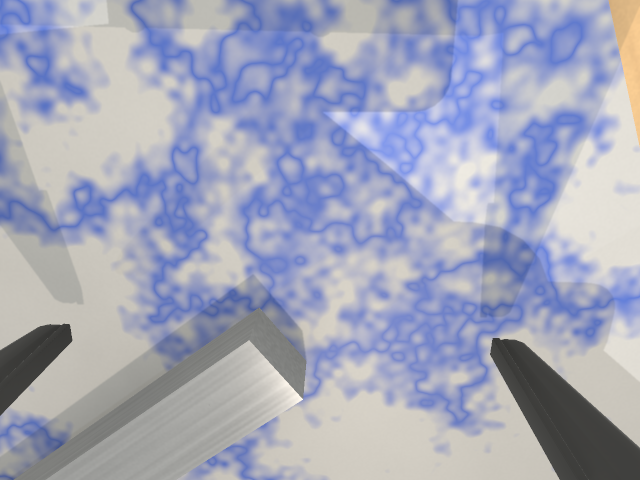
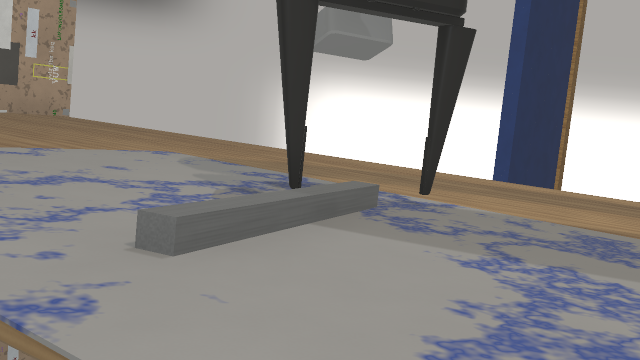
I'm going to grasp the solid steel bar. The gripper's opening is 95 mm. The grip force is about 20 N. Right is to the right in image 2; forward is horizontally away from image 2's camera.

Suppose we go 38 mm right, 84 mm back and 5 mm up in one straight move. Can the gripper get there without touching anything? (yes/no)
no
